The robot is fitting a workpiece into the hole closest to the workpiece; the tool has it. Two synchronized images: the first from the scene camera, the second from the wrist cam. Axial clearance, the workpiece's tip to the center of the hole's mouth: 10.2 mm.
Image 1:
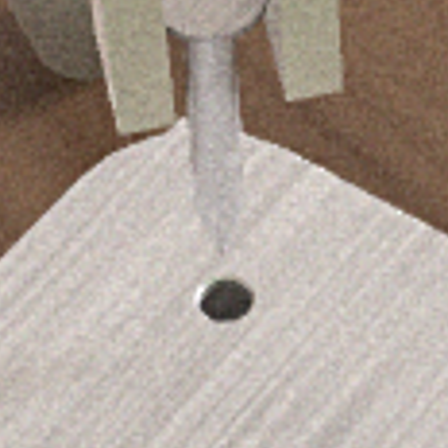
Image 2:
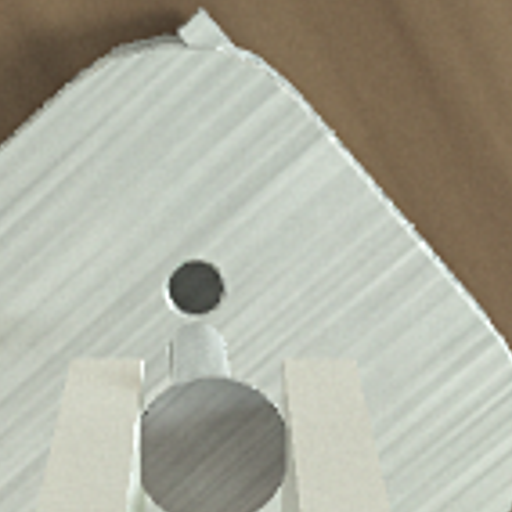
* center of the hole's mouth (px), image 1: [224, 298]
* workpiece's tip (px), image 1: [220, 252]
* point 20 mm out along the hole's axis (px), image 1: [210, 179]
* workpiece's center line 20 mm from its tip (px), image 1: [214, 126]
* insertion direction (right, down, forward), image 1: [0.05, 0.67, 0.74]
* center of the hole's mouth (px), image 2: [195, 289]
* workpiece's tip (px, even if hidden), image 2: [193, 330]
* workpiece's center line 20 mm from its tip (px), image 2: [201, 383]
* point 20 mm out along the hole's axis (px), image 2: [193, 334]
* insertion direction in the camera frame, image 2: [0.00, -0.30, 0.95]
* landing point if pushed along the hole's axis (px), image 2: [194, 307]
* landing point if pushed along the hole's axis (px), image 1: [227, 312]
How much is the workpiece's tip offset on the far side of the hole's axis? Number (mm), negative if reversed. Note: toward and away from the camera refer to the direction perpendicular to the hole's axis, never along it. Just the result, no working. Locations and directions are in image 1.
-1.9
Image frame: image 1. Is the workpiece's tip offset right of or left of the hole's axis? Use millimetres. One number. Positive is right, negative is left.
0.1
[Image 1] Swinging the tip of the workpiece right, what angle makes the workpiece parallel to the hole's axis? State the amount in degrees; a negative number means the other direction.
3
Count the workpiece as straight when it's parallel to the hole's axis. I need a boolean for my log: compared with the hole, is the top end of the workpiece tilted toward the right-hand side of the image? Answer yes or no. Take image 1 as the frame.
yes
